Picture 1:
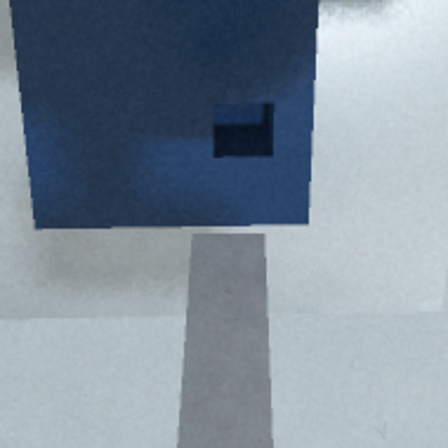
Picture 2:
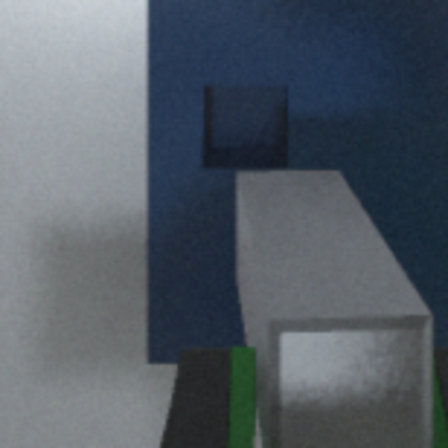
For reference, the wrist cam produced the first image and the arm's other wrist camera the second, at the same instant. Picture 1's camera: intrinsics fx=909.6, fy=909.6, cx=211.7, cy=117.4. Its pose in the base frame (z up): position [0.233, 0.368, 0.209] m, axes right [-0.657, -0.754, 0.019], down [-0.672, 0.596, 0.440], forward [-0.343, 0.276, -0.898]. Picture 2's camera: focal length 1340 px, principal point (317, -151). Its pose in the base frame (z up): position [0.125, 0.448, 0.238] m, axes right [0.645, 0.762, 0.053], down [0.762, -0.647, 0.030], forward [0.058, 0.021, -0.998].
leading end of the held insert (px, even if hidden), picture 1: (228, 258)
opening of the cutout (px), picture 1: (243, 130)
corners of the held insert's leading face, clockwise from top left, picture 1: (197, 233), (260, 234), (258, 282), (198, 281)
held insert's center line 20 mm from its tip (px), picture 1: (227, 348)
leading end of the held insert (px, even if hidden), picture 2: (287, 220)
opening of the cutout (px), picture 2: (245, 127)
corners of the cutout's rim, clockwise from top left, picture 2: (203, 85), (288, 85), (287, 168), (202, 169)
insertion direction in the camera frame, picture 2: [-0.05, -0.03, 1.00]
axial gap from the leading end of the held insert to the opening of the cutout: 46.0 mm
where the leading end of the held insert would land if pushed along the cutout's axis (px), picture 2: (277, 126)
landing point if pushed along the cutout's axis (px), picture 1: (220, 131)
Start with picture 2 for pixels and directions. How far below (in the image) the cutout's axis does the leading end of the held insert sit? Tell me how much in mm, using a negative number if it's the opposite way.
-0.1
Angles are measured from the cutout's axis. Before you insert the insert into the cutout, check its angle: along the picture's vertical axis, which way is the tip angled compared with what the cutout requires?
Down
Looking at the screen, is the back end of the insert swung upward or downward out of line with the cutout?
upward
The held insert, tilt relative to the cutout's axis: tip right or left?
left
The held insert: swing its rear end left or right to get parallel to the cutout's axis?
left
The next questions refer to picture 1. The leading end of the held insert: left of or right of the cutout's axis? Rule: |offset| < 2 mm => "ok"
left
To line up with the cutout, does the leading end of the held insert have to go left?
no
